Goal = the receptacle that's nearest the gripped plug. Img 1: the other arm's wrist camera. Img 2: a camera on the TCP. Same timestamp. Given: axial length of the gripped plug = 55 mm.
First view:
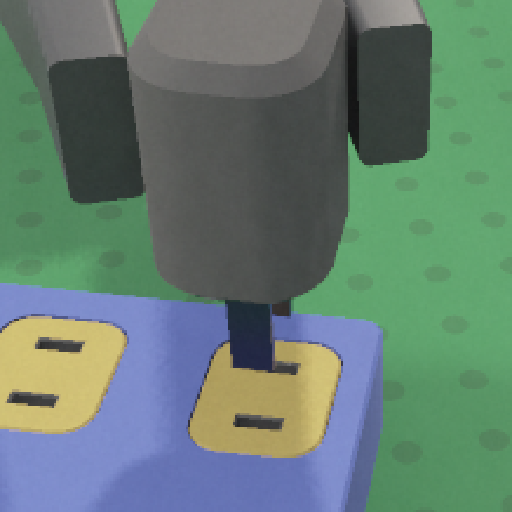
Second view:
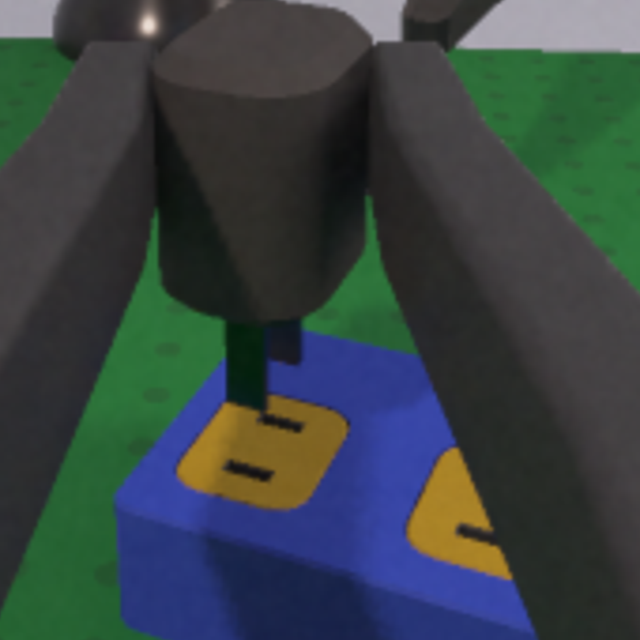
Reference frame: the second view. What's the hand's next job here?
It's lined up and straight, so push it straight in.

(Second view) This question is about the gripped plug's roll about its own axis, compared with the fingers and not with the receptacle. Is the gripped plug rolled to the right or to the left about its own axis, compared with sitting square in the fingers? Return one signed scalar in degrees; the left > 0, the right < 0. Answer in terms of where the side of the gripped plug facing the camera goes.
23

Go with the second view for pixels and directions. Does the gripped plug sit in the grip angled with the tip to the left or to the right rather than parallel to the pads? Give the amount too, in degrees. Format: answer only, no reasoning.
0°
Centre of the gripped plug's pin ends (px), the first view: (263, 340)
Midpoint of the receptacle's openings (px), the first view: (267, 393)
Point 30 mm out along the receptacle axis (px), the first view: (256, 243)
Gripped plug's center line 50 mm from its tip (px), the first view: (242, 48)
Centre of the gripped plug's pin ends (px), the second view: (264, 383)
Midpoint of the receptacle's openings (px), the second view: (264, 446)
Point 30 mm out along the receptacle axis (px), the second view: (264, 273)
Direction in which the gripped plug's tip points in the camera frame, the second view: [0.00, 0.92, 0.39]
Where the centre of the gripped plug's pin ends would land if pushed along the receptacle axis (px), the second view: (264, 446)
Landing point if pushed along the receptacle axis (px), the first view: (266, 393)
